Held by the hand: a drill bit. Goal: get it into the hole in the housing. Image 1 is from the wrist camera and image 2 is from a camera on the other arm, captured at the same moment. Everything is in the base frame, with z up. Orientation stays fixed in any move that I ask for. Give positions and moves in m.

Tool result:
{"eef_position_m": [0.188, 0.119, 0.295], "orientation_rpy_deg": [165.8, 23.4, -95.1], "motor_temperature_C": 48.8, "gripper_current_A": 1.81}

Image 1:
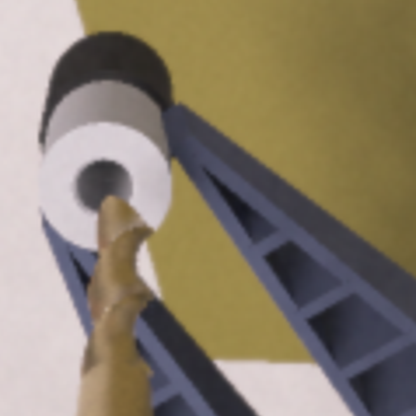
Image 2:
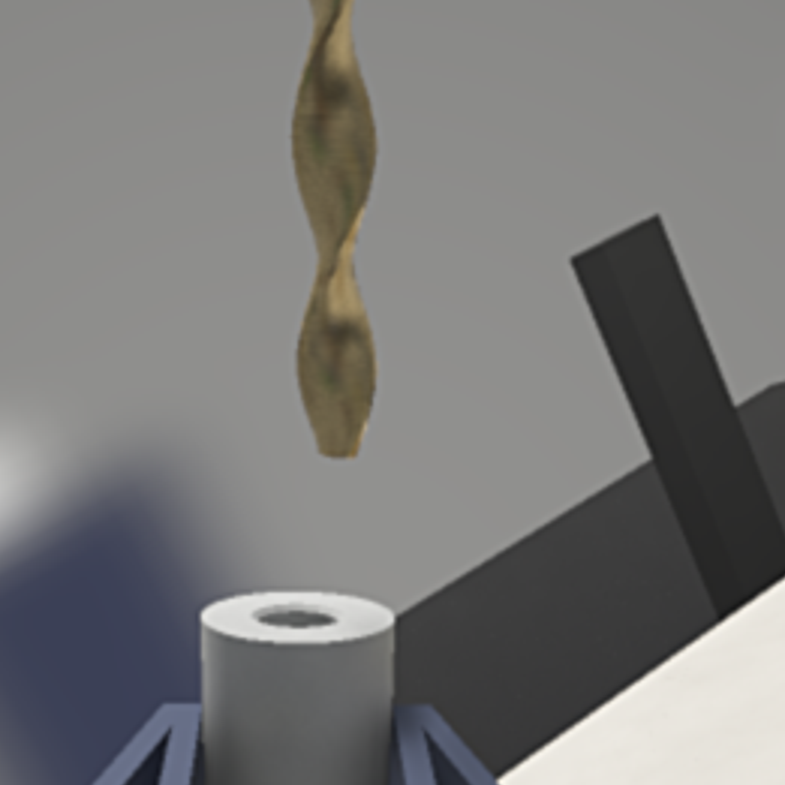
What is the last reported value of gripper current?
1.81 A
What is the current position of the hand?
[0.188, 0.119, 0.295]
